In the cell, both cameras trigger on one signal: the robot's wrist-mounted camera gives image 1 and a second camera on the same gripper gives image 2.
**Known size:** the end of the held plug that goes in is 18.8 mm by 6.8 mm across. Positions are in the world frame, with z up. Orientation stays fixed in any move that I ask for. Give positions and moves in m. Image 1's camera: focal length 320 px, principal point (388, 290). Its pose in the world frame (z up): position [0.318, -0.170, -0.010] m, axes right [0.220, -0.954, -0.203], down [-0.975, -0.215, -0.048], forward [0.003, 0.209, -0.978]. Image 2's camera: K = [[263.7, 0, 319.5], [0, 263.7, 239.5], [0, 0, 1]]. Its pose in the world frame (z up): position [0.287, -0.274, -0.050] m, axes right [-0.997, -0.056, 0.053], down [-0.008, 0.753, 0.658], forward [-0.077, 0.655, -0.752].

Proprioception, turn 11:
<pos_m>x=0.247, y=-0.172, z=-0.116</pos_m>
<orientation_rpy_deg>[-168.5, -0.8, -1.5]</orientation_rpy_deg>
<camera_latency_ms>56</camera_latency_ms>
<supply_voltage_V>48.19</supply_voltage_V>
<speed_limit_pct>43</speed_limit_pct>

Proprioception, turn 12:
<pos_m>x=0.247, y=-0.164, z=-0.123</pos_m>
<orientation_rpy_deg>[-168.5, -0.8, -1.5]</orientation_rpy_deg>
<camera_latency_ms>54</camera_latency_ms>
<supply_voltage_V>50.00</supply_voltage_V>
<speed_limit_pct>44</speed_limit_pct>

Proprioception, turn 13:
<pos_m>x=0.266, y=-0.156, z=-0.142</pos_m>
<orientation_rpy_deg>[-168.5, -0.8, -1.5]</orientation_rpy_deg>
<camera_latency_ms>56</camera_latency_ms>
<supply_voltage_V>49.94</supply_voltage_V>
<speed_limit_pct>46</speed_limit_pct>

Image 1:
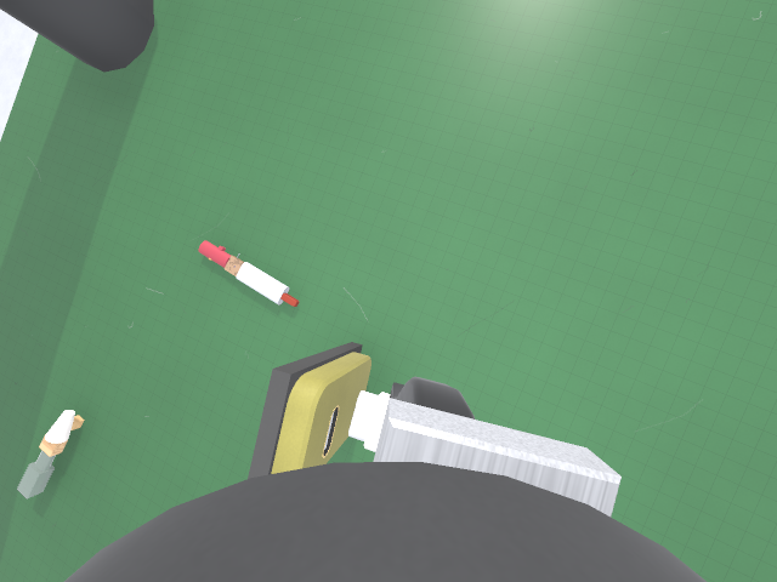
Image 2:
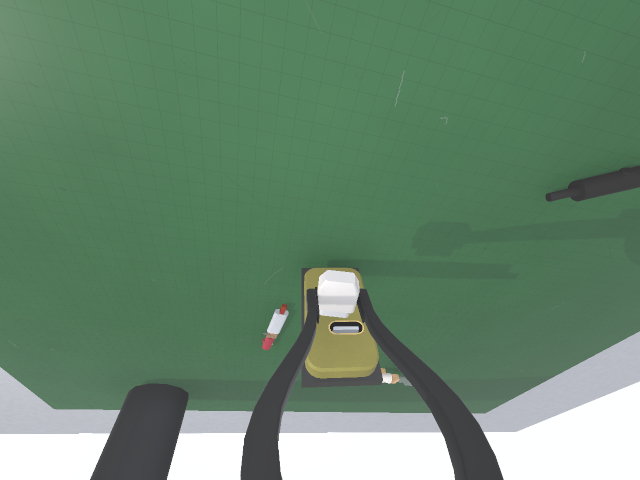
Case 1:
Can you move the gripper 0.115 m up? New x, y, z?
x=0.266, y=-0.156, z=-0.027
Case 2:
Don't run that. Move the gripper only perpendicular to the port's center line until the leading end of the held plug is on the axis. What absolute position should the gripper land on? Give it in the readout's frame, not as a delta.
x=0.259, y=-0.156, z=-0.136
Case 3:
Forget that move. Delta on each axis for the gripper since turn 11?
x=0.019, y=0.016, z=-0.026
